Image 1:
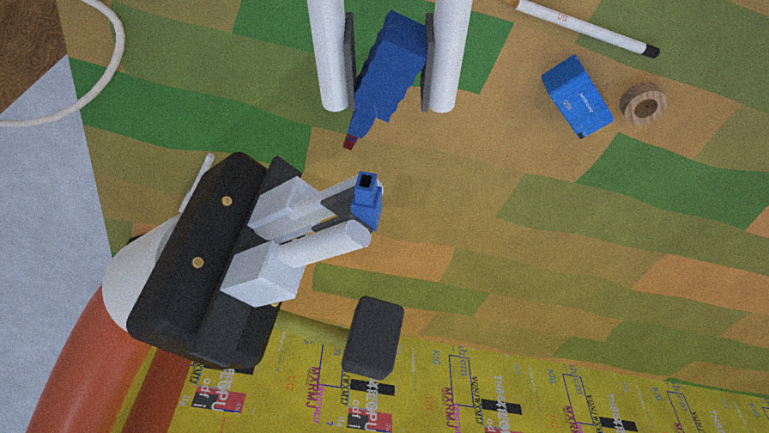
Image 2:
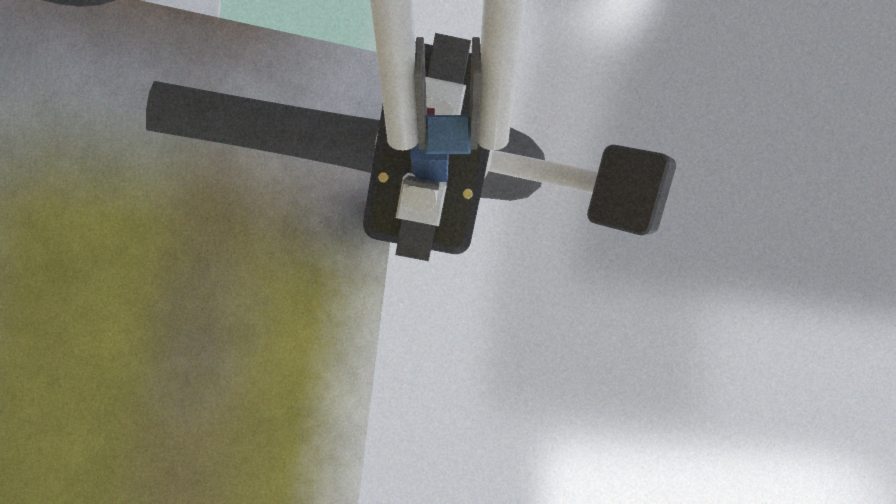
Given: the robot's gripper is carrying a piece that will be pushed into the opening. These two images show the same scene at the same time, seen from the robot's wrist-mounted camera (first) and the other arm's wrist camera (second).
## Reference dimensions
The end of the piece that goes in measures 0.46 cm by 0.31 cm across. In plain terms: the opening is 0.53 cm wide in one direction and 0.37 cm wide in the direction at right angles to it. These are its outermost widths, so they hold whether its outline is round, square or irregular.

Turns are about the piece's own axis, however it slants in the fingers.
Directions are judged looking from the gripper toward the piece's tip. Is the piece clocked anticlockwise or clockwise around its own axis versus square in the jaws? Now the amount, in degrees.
10° clockwise
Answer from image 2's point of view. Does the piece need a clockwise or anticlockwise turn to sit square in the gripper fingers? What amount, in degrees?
10° clockwise
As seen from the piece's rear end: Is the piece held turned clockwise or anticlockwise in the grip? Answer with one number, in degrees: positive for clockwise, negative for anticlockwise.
10
